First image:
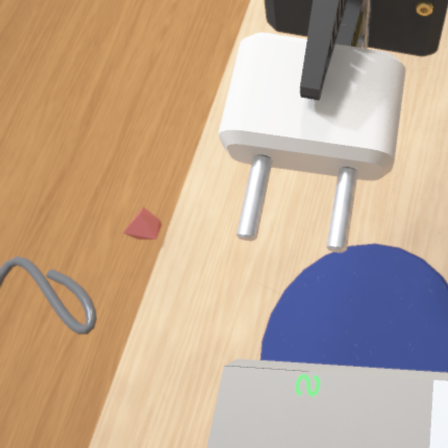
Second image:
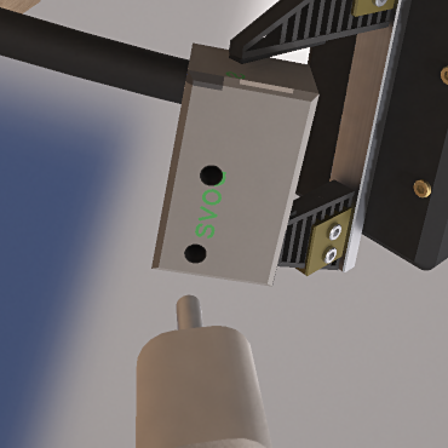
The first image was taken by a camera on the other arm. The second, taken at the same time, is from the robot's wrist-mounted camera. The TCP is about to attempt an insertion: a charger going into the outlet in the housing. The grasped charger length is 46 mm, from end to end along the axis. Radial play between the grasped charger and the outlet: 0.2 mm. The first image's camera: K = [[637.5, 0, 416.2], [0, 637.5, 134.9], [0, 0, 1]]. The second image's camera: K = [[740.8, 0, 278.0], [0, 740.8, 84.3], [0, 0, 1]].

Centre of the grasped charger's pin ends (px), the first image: [291, 244]
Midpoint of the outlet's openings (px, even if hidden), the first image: [337, 379]
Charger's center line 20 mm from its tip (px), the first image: [307, 156]
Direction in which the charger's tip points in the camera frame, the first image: [-0.10, 0.92, -0.38]
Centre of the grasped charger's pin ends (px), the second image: [190, 347]
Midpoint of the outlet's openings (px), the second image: [203, 215]
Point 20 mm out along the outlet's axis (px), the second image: [199, 267]
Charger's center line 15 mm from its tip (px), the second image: [196, 405]
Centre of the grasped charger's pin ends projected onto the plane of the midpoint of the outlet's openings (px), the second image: [196, 269]
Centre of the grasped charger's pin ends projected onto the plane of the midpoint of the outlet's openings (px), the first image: [268, 373]

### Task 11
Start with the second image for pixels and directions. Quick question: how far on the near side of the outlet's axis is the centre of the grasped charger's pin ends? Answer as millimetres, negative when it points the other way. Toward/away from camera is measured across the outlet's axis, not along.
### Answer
-13.4

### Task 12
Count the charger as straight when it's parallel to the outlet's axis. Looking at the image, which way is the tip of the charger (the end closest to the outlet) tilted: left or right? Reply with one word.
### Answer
left

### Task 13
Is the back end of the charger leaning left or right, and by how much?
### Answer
Right, 6°

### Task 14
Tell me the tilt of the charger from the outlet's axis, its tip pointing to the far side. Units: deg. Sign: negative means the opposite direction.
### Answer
1

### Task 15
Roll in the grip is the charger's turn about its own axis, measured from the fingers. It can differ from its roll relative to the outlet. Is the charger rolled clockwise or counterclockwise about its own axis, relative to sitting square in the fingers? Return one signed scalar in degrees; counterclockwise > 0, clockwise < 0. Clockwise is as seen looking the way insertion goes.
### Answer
1

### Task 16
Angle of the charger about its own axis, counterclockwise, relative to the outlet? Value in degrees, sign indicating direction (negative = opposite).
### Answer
12
